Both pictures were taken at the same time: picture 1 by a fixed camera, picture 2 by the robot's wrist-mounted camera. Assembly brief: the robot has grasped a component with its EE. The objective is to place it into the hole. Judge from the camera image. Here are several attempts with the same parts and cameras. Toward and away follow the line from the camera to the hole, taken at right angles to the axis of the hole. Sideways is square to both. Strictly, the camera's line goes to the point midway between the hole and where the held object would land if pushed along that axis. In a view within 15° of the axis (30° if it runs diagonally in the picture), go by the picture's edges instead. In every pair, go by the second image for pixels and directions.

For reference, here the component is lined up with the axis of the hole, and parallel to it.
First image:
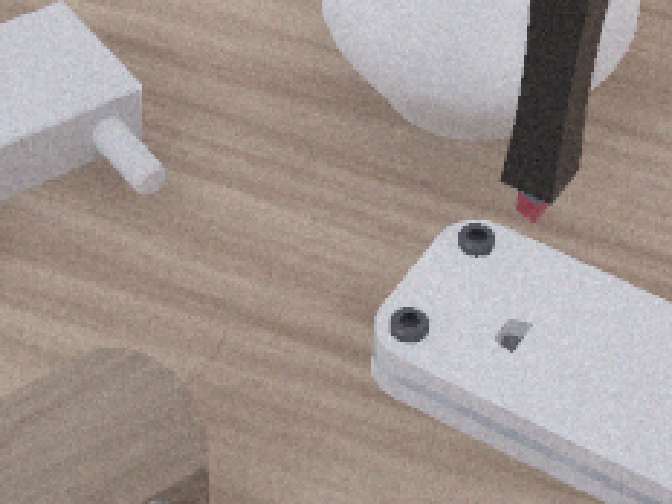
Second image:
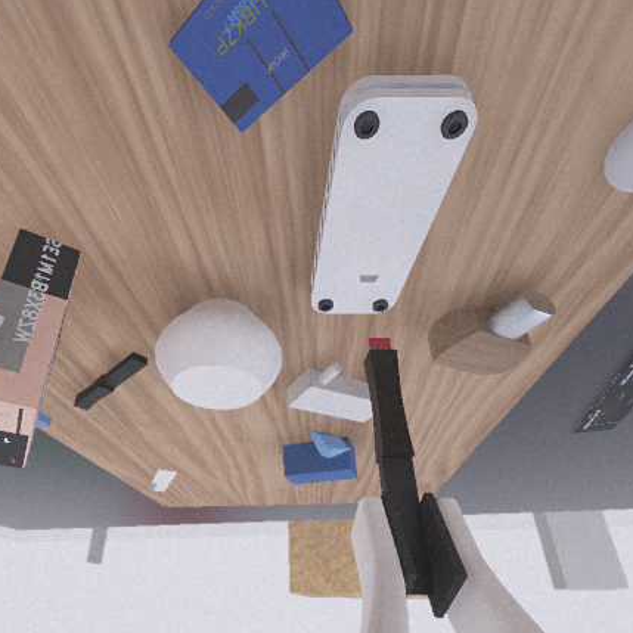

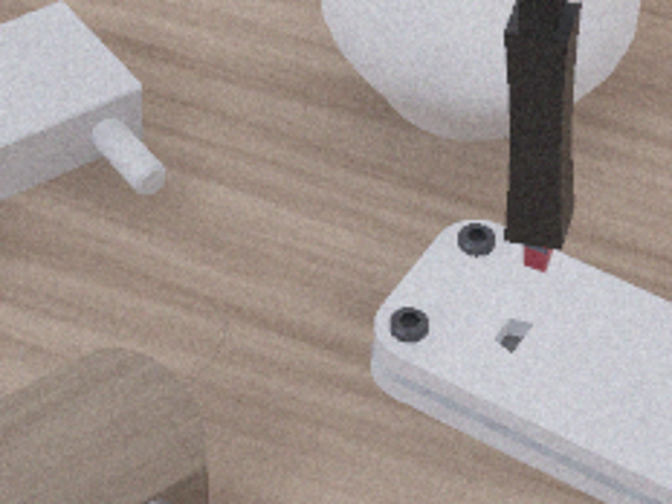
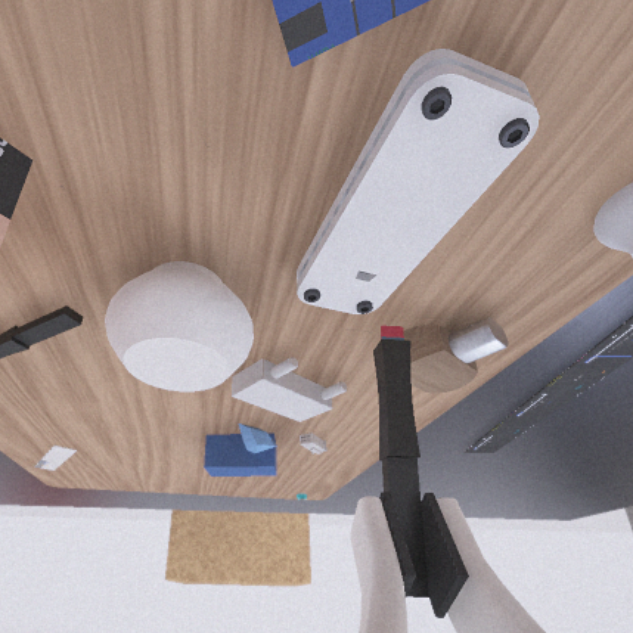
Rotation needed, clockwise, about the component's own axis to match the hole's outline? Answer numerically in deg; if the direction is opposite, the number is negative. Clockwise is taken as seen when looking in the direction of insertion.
15
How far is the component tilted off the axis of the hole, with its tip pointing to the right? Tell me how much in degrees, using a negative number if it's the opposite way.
3
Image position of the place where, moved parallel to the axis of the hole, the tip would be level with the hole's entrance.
(381, 272)

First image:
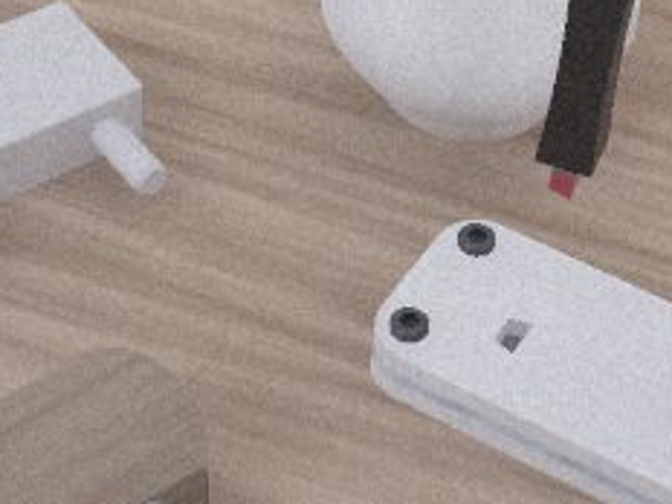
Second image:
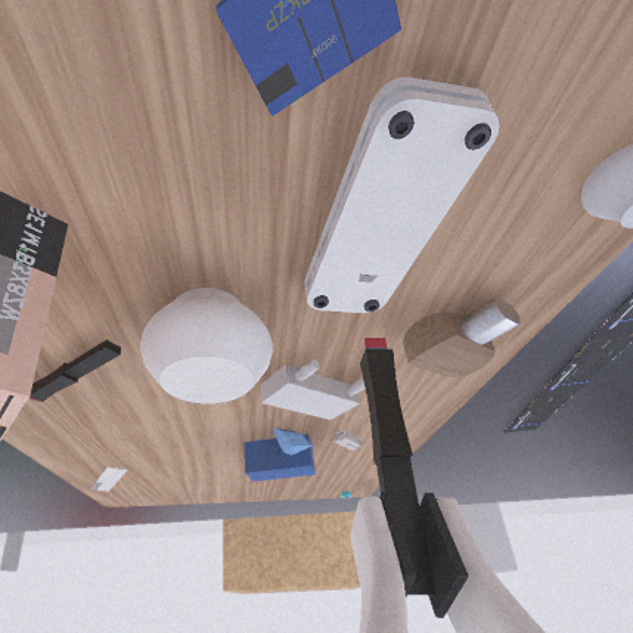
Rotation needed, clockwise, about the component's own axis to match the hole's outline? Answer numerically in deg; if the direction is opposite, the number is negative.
9
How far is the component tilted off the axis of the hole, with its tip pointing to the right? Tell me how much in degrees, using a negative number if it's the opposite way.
2
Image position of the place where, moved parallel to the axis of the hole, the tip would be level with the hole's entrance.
(359, 272)
